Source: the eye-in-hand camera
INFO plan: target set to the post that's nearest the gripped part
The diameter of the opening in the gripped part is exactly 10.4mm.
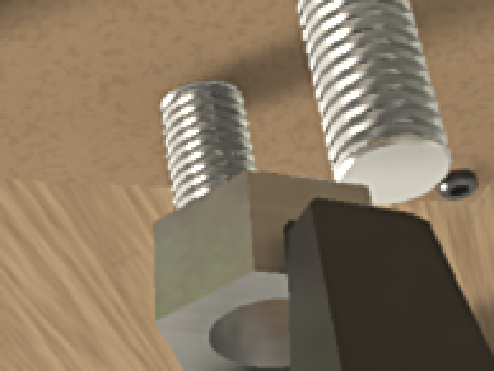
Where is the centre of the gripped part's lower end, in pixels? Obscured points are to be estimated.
[272, 233]

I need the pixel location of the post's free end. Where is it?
[394, 174]

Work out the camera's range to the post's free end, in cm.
11.5 cm

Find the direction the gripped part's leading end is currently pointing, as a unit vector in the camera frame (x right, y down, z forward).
[-0.07, -0.80, 0.60]

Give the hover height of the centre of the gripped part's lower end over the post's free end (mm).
6.7

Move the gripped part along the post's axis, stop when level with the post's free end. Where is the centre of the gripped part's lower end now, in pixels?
[259, 160]

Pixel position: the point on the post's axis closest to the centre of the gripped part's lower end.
[411, 245]

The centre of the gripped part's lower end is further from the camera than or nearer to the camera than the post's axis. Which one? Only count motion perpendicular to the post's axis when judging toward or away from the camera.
nearer

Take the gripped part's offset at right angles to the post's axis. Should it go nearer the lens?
No

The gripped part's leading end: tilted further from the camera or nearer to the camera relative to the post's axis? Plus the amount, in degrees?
2° further

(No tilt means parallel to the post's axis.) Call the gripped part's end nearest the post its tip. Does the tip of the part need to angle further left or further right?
Further left

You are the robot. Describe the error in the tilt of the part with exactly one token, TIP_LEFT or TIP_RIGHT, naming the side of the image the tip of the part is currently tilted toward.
TIP_RIGHT

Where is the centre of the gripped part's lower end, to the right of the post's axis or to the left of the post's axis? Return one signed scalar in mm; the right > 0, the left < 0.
-10.3

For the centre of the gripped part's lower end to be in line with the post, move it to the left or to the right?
right
